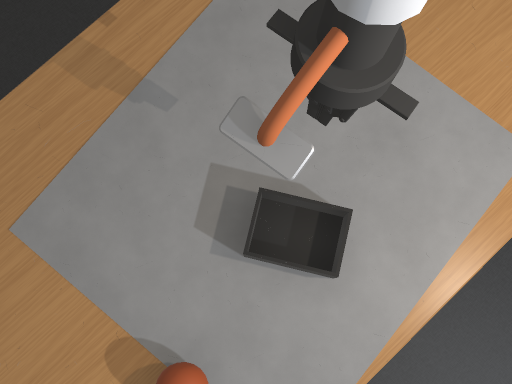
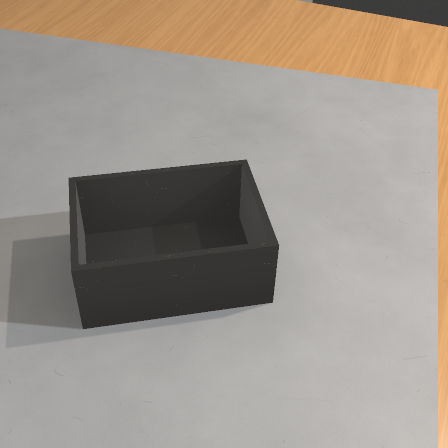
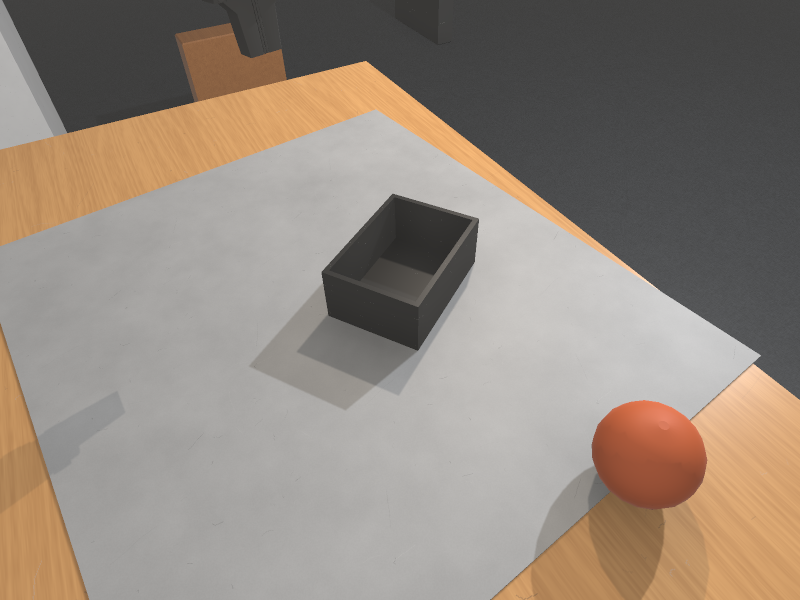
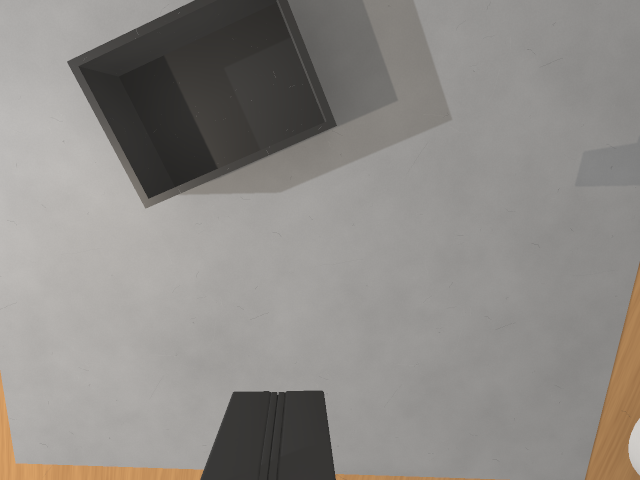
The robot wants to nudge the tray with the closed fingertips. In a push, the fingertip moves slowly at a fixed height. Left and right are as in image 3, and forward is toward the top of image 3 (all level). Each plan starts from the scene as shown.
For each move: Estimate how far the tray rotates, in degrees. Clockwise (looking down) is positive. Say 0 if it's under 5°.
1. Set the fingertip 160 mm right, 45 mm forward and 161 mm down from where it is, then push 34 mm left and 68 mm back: 21
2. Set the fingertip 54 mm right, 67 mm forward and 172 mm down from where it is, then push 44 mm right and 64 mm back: 14
